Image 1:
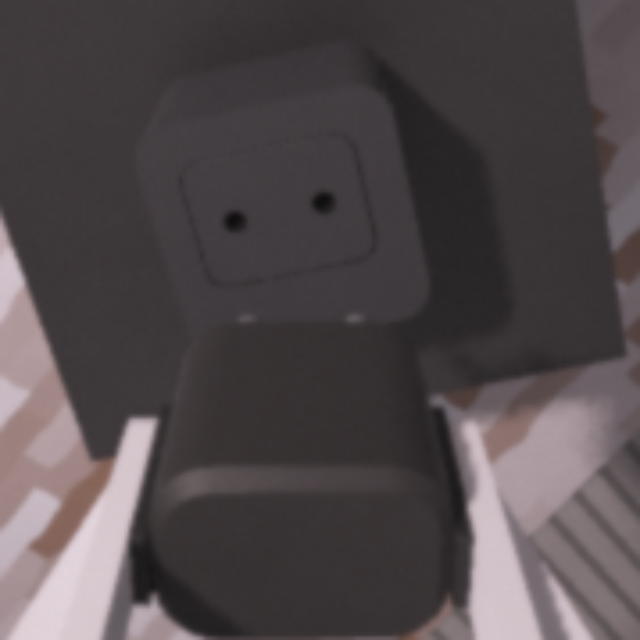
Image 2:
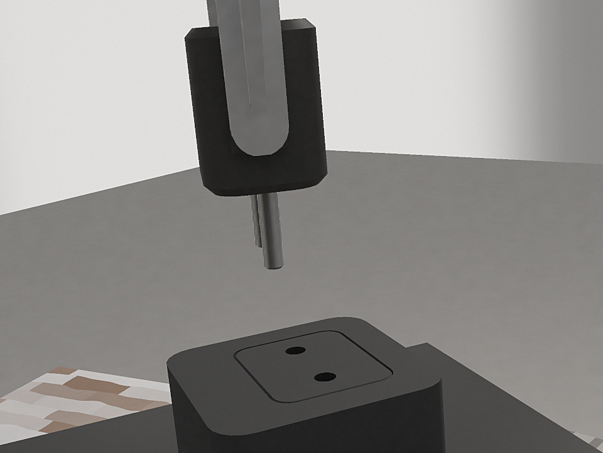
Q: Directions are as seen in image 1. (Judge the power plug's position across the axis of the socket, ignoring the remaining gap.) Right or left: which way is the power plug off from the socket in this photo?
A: It's off to the right.
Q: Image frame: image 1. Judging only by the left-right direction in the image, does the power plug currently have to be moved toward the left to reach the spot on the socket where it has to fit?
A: Yes
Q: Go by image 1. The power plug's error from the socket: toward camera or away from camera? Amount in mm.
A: Away from camera, 7.2 mm.
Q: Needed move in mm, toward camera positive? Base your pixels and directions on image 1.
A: 7.2 mm
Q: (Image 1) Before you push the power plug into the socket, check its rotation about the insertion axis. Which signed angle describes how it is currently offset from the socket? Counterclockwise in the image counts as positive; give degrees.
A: -13°
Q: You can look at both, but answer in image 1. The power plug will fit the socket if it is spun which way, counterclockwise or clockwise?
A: counterclockwise
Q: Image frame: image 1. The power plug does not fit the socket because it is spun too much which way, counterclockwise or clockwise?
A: clockwise
